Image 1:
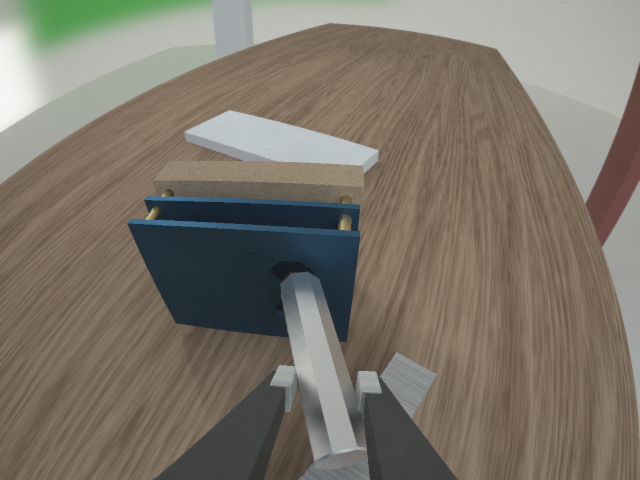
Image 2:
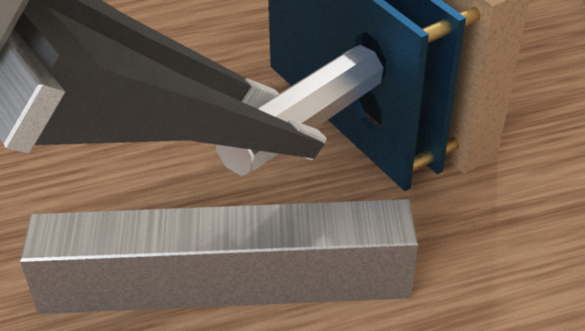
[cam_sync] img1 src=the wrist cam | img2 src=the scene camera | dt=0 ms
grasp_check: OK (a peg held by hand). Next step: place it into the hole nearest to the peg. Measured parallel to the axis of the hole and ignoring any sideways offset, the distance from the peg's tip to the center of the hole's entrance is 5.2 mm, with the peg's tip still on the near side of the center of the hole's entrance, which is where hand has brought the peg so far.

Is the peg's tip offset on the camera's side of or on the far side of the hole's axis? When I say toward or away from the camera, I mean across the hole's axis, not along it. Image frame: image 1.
Camera's side

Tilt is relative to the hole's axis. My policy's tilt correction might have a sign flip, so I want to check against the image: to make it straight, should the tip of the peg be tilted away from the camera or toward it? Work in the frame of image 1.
The tip should be tilted toward the camera.

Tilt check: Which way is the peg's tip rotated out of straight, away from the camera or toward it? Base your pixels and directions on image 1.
The tip is rotated 10° away from the camera.

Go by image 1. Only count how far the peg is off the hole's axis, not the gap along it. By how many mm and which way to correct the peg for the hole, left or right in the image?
3.7 mm left

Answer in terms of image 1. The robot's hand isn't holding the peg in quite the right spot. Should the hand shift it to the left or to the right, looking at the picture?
It should shift it to the left.

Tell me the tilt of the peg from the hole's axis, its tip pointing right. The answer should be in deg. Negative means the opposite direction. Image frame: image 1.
-15
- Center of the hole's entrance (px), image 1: [292, 276]
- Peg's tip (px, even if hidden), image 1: [299, 286]
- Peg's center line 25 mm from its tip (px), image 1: [312, 336]
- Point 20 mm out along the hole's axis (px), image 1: [284, 317]
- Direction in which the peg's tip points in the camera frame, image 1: [-0.19, -0.58, 0.79]
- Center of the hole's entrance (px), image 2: [370, 56]
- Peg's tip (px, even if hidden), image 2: [365, 66]
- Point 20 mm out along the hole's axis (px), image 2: [324, 76]
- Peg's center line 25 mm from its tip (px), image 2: [321, 94]
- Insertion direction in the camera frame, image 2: [0.83, -0.40, 0.39]
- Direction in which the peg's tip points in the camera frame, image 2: [0.63, -0.45, 0.63]
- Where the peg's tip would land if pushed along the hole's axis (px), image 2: [377, 60]
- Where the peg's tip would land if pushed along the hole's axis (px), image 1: [301, 276]
